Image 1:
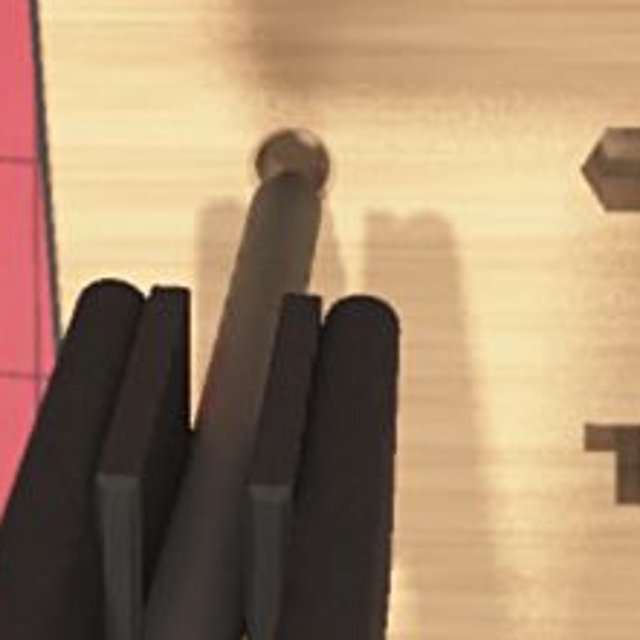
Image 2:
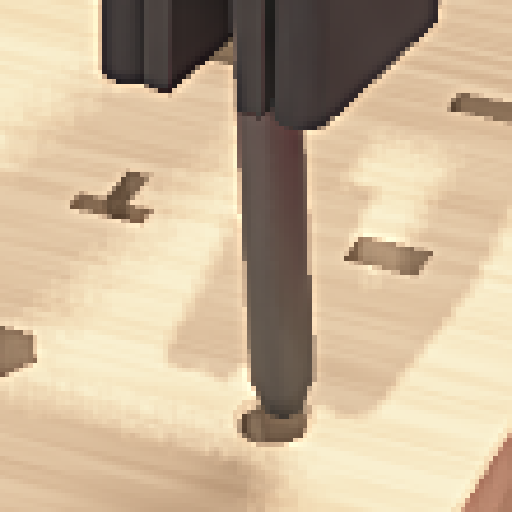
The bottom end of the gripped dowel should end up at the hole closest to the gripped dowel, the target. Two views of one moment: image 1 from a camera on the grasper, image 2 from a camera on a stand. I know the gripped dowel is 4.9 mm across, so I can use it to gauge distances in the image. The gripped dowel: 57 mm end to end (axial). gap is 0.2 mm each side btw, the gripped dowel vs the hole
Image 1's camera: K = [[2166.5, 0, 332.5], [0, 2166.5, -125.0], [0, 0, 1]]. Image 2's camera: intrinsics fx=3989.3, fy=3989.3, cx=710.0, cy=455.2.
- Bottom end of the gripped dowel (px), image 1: (290, 190)
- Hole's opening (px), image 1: (291, 168)
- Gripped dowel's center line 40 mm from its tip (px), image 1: (218, 516)
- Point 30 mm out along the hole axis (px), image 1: (239, 386)
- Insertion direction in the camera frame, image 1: [0.08, -0.28, 0.96]
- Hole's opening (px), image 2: (273, 419)
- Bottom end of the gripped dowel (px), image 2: (283, 406)
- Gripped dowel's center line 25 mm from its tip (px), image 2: (271, 132)
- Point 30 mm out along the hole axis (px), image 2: (258, 87)
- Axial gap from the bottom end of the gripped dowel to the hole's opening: 0.2 mm
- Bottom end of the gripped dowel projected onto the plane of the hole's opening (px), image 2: (283, 408)
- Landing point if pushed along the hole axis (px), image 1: (290, 189)
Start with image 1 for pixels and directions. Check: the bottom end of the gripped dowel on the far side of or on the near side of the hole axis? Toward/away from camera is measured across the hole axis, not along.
Far side
